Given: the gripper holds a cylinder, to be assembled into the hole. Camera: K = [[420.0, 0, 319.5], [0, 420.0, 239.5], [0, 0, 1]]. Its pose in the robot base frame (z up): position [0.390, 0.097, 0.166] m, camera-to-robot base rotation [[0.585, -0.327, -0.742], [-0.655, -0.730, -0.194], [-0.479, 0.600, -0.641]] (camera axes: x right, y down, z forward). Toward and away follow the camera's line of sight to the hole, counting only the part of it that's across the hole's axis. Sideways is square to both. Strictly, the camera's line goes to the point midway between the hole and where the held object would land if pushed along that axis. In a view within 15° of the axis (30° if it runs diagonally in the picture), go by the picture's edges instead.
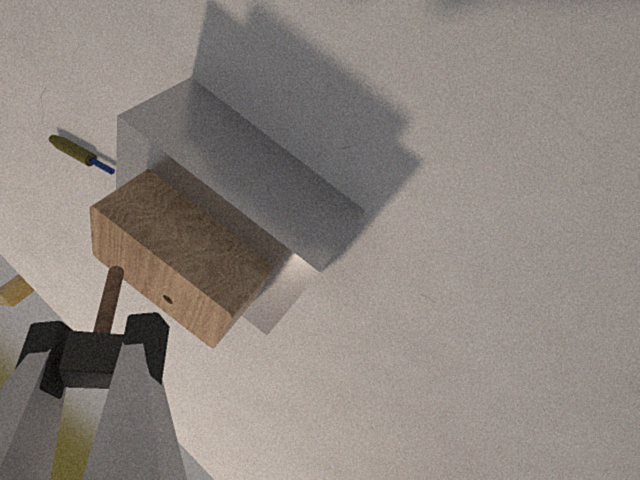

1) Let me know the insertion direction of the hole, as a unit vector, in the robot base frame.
[0.00, 0.00, -1.00]
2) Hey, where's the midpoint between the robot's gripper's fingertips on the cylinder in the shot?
[102, 324]
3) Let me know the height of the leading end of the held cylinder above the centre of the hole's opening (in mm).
14.1 mm
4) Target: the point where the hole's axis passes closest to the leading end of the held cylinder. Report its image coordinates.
[141, 325]
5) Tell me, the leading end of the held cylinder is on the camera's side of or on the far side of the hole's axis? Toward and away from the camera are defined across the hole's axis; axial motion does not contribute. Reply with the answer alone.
camera's side
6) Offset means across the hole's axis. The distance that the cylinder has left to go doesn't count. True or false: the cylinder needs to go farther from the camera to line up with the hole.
True
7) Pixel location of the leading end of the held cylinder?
[117, 266]
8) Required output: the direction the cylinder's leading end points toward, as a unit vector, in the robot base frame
[-0.21, 0.53, -0.82]
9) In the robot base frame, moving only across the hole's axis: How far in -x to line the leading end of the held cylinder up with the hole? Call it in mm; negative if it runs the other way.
26.9
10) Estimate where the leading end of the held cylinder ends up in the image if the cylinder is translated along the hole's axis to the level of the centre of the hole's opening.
[149, 240]
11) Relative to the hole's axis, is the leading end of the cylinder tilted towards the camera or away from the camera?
away
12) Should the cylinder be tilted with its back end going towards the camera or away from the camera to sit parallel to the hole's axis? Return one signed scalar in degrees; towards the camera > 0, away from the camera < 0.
-14.4
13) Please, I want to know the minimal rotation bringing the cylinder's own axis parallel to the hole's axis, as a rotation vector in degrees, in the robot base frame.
[-32, -13, 0]
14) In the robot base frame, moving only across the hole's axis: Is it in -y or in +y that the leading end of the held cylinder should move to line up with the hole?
-y
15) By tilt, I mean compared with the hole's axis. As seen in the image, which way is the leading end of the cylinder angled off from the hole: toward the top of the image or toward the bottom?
top
